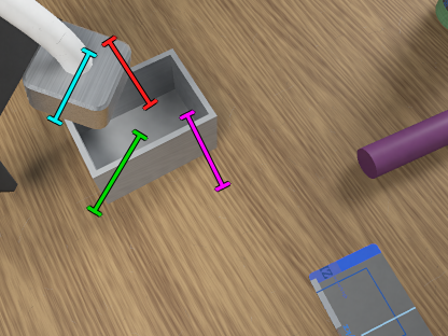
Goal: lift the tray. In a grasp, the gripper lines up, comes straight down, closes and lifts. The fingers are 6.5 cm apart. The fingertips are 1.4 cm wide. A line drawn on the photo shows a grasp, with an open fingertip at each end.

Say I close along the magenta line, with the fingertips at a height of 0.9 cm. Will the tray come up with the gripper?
No
